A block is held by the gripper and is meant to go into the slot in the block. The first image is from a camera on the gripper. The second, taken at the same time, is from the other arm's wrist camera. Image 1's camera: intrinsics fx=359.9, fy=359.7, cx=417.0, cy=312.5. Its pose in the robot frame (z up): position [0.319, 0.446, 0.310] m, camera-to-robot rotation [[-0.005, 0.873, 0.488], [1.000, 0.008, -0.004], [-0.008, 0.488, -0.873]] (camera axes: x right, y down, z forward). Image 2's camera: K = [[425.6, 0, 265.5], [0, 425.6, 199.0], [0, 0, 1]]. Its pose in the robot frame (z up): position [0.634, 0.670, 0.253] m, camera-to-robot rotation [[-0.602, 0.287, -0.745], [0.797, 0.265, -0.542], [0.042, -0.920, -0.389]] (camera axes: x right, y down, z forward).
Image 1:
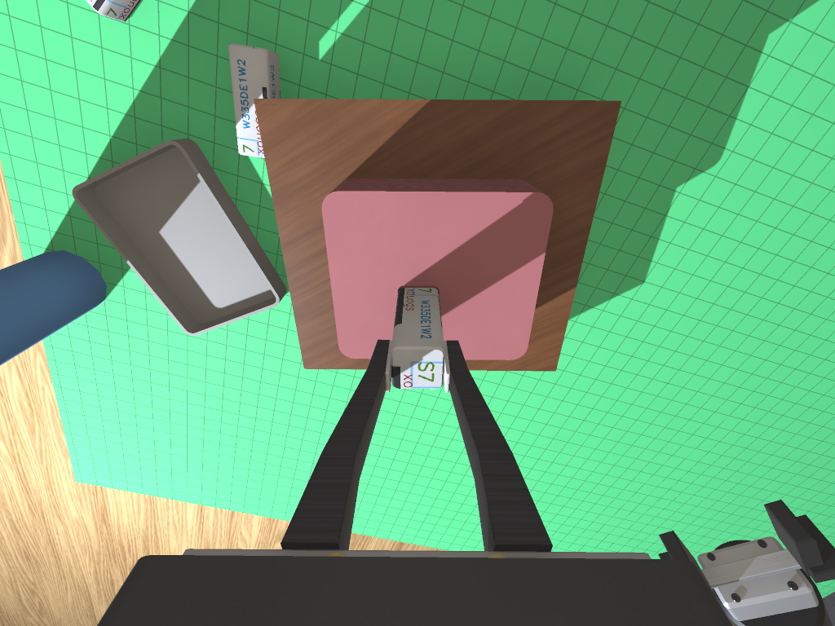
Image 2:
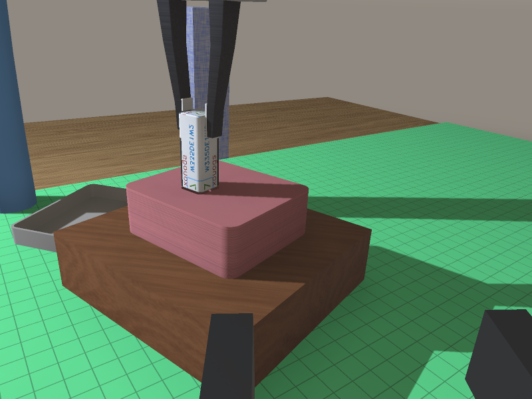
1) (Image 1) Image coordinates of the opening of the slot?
(418, 304)

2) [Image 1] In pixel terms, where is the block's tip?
(418, 305)

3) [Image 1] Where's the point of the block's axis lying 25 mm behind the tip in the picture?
(418, 328)

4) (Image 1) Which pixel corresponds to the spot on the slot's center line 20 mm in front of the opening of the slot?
(418, 322)

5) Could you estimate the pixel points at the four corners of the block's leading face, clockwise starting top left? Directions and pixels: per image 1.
(399, 288), (437, 288), (436, 321), (400, 320)

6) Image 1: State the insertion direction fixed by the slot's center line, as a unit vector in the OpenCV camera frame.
[0.01, -0.49, 0.87]

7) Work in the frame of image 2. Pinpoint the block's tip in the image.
(200, 186)

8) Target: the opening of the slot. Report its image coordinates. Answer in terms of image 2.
(200, 187)

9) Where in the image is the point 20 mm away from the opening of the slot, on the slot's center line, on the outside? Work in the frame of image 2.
(199, 163)

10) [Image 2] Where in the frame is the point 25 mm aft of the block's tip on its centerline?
(199, 155)

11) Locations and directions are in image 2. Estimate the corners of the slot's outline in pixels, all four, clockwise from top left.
(179, 187), (200, 180), (221, 187), (200, 195)

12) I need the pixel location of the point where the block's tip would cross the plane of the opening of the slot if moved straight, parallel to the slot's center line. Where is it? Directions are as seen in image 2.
(200, 187)

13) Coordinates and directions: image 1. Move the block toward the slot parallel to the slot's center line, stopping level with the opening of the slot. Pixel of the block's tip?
(418, 304)
